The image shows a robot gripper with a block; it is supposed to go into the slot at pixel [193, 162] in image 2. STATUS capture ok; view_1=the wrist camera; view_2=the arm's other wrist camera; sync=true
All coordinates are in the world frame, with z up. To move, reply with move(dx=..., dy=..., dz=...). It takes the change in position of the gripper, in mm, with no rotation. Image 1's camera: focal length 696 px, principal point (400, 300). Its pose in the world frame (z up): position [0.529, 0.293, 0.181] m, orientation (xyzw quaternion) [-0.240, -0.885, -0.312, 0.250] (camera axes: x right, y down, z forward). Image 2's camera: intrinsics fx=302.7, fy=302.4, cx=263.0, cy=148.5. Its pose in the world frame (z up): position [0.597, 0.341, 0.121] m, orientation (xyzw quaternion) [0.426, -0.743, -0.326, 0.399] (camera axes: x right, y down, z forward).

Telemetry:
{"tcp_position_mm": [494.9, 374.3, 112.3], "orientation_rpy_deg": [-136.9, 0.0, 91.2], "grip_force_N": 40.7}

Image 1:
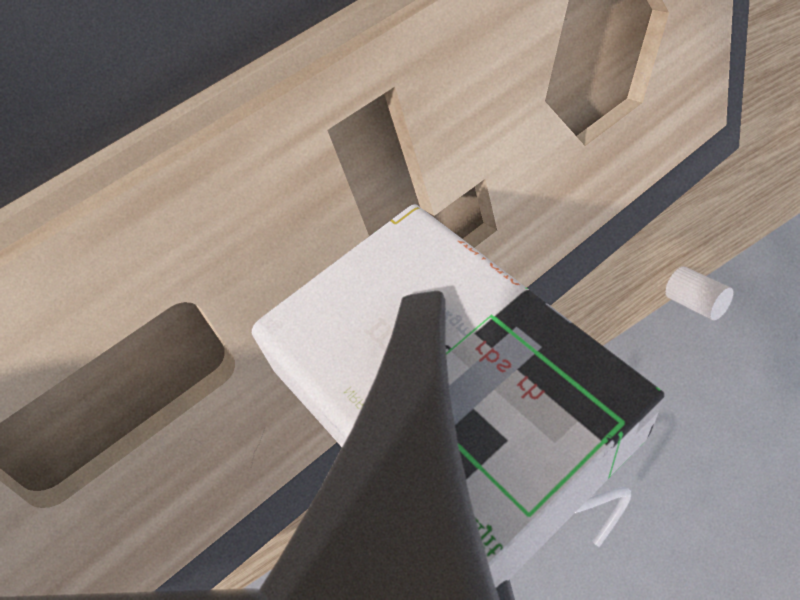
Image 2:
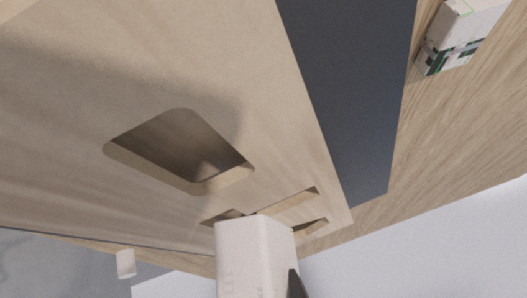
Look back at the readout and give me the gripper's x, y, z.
[494.9, 374.3, 112.3]

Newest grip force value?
40.7 N

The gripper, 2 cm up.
move(dx=0.0, dy=0.0, dz=20.0)
